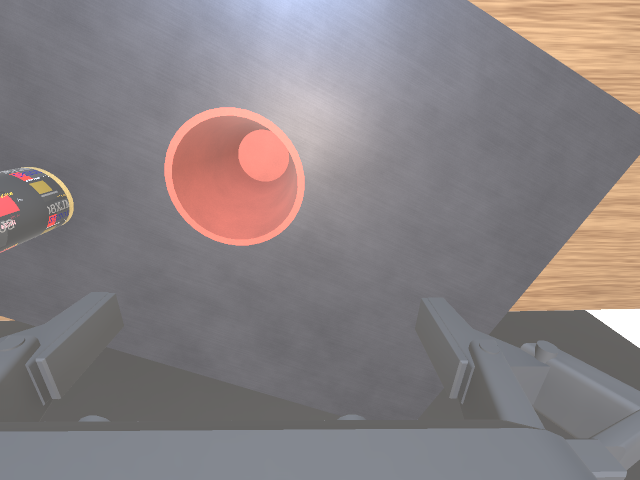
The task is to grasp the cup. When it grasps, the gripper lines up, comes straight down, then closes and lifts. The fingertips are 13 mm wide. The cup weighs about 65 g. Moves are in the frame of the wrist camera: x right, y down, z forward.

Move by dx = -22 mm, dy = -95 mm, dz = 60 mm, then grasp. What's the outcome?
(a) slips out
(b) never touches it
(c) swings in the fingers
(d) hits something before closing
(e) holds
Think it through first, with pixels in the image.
Open fingertips: [156, 103] and [341, 111]
Their height above the table: 81 mm
Way in: clear.
The fingers overlap it by 25 mm from their tips.
They meet a corner or a slope.
That's too steep for friction to hold.
Answer: a
